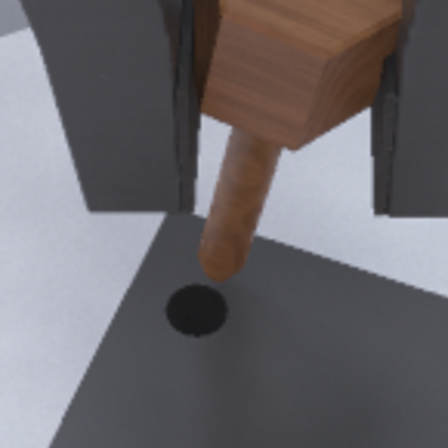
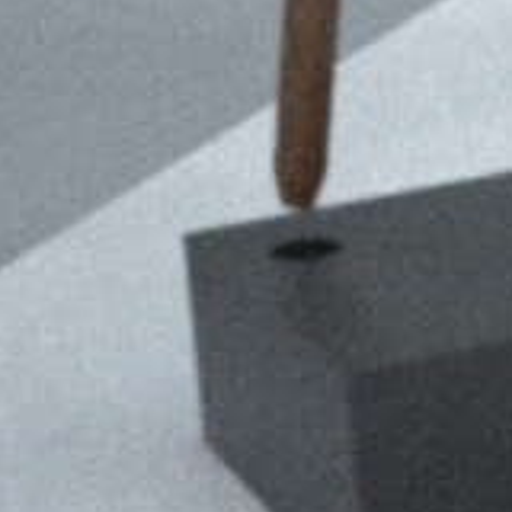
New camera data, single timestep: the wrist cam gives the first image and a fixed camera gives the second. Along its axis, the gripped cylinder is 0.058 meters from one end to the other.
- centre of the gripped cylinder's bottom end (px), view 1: [218, 268]
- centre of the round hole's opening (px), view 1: [196, 310]
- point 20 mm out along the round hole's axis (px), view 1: [196, 215]
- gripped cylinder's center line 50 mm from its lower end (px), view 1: [291, 23]
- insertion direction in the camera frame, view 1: [-0.05, 0.52, 0.85]
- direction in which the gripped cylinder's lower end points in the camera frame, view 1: [-0.17, 0.42, 0.89]
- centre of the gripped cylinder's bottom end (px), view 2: [297, 205]
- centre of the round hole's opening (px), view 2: [306, 249]
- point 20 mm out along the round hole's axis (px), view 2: [288, 58]
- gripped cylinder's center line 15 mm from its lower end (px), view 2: [307, 63]
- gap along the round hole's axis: 3.4 mm
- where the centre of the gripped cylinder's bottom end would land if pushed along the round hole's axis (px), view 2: [300, 236]
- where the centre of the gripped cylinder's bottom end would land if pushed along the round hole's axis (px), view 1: [218, 283]

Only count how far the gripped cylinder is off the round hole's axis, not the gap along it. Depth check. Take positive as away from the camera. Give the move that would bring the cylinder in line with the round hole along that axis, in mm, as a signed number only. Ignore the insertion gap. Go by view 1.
-3.9

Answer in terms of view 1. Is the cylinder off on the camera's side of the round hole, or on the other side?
the other side

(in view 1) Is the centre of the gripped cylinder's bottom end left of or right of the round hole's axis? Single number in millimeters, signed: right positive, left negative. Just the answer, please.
2.6

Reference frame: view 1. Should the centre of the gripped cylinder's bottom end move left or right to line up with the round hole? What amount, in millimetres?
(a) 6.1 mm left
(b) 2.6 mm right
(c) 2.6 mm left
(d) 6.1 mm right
c

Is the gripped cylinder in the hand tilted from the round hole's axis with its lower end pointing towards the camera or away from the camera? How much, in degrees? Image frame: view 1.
away, 6°

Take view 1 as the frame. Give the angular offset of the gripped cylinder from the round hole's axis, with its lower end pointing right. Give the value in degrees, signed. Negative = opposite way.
-7

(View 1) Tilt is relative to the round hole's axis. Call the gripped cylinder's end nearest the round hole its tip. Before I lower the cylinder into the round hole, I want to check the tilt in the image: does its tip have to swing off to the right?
Yes
